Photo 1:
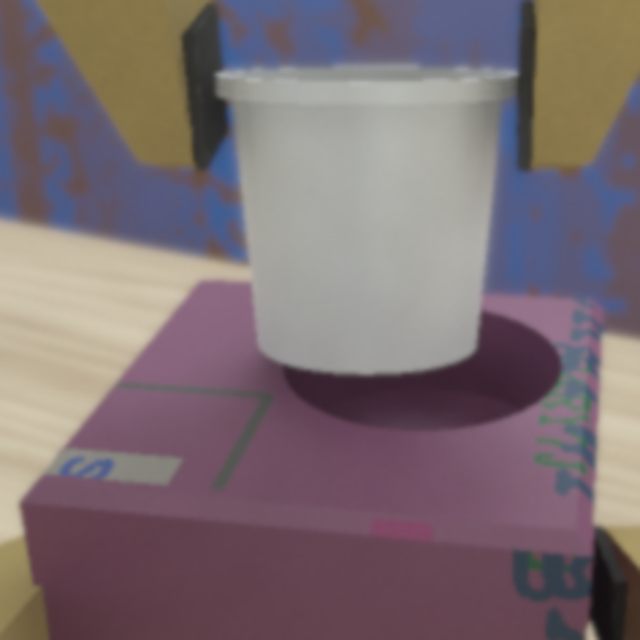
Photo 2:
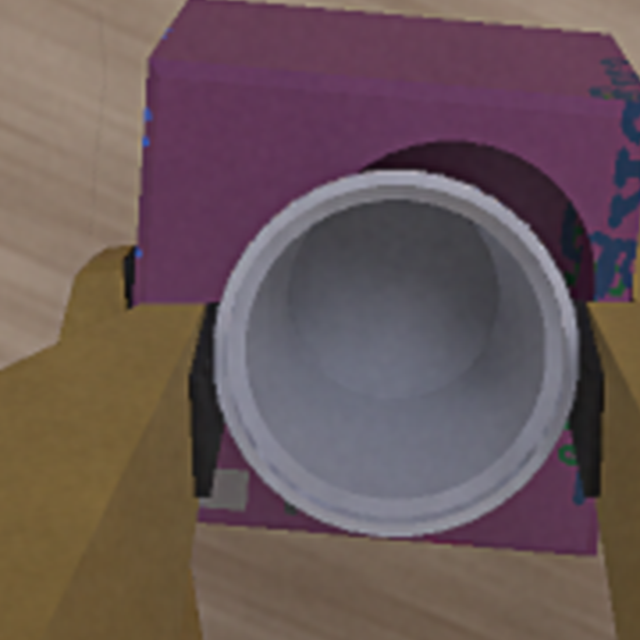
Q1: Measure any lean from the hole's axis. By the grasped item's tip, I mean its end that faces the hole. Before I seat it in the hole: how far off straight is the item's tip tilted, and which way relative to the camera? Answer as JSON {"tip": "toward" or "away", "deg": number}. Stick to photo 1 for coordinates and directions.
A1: {"tip": "toward", "deg": 11}
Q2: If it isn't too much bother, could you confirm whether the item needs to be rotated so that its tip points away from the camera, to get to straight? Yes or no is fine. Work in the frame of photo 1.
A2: Yes
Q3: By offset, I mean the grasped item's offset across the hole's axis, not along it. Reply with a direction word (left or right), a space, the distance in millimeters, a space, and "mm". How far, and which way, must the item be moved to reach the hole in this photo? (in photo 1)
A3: right 5.8 mm
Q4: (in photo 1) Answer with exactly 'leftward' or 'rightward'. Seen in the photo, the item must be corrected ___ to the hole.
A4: rightward
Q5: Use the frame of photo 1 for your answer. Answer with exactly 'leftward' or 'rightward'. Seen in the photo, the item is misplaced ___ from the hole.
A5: leftward
